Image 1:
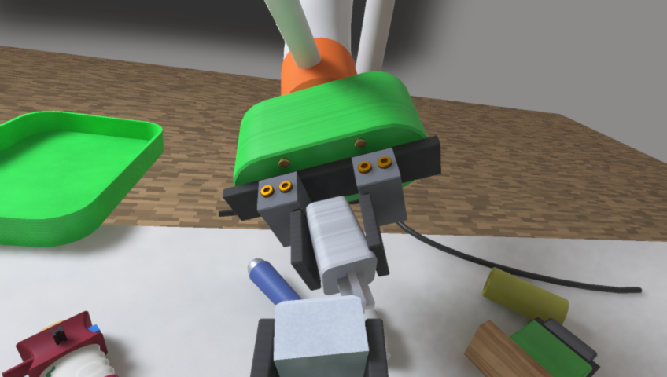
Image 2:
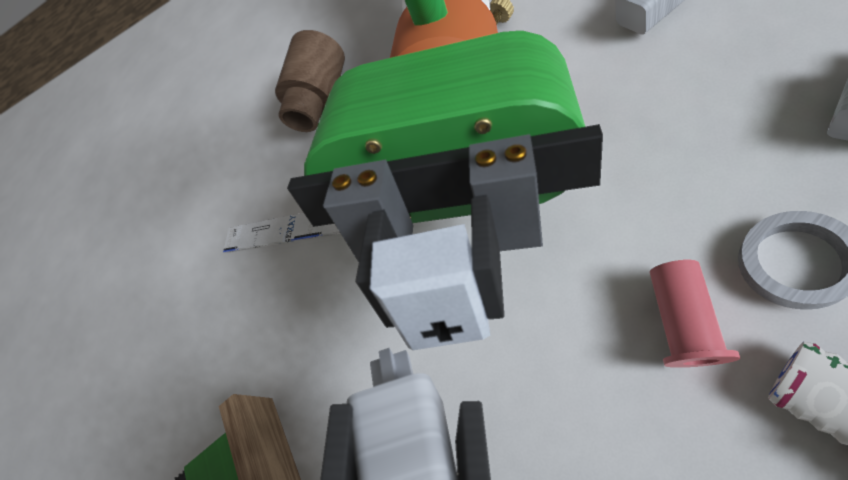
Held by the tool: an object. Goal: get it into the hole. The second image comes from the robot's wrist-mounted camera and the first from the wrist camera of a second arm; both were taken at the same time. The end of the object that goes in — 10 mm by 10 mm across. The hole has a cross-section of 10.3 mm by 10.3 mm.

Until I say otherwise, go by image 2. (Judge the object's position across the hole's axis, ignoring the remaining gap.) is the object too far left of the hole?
yes

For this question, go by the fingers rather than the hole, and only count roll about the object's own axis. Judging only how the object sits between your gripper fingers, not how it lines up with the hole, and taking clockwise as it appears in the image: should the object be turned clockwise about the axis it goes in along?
Yes

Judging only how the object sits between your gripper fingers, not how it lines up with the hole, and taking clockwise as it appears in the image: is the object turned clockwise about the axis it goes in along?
No

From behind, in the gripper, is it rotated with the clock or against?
against

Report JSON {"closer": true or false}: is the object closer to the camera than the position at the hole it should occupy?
{"closer": false}

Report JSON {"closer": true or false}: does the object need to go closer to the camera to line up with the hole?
{"closer": true}

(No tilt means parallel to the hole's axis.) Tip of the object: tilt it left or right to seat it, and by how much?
Right by 10°

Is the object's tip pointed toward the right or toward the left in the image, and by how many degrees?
Toward the left, 10°

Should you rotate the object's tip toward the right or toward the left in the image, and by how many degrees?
Toward the right, 10°

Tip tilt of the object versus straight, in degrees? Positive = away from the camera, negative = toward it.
+5°

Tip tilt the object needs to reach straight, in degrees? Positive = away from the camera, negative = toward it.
-5°
